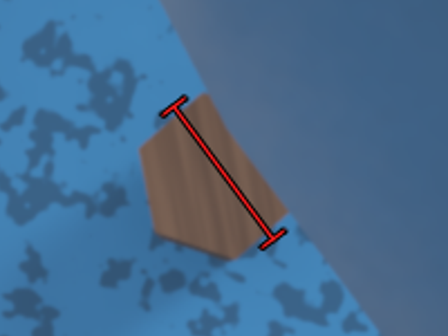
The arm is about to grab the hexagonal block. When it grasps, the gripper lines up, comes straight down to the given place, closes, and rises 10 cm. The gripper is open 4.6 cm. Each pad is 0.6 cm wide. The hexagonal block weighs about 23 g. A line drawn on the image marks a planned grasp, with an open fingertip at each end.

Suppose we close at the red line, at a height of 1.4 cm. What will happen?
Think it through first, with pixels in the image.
Open fingertips: (173, 106) and (272, 239)
Way in: clear.
The fingers overlap it by 2.0 cm from their tips.
Width at the pads: 3.6 cm
Once gripped, the pads press on it about 5° from head-on.
Weight: about 23 g
Center of mass: (216, 184), 0.4 cm horizontally from the middle of where it's gripped
The pads can hold that.
Answer: It's held firmly, and lifts cleanly.
